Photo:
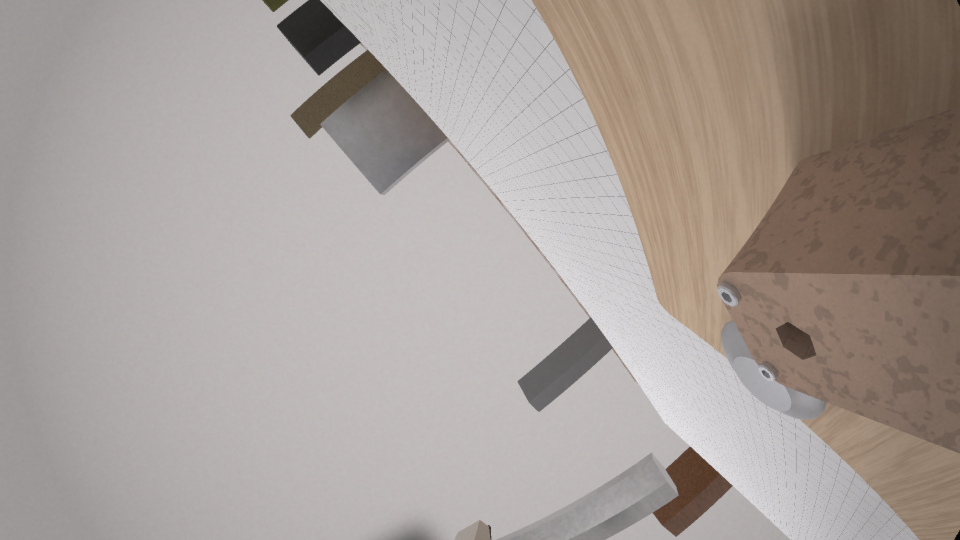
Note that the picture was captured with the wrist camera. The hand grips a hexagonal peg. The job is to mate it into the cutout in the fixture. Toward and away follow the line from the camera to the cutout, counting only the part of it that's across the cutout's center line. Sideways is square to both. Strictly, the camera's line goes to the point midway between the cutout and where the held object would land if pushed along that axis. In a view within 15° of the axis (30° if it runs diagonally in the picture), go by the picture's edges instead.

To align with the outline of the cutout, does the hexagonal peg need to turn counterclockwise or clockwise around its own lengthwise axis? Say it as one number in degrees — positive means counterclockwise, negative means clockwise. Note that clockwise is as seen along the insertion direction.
0

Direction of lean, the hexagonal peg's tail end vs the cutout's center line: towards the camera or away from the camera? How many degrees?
7 deg away

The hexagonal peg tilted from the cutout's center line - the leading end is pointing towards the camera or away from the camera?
Towards

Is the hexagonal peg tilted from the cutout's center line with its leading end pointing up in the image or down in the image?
Down

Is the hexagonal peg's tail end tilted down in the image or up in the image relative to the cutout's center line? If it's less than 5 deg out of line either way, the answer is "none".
Up

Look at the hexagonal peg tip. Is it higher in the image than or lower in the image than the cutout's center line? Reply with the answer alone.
Higher

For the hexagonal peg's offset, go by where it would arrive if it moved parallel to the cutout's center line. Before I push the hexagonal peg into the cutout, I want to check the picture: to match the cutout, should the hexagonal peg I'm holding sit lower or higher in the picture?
lower

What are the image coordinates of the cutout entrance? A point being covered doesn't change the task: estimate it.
(795, 341)

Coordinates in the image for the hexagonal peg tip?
(665, 473)

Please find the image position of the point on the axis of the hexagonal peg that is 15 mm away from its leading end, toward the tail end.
(597, 516)

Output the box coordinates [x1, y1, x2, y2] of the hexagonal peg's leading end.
[651, 453, 678, 494]

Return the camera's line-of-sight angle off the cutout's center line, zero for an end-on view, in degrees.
61

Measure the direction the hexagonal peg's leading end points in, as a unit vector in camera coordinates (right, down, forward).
[0.74, -0.65, -0.17]

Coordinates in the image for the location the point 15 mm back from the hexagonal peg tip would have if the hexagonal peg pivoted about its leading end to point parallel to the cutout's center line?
(600, 524)

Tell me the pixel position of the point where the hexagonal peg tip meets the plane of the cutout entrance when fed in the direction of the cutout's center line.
(784, 336)
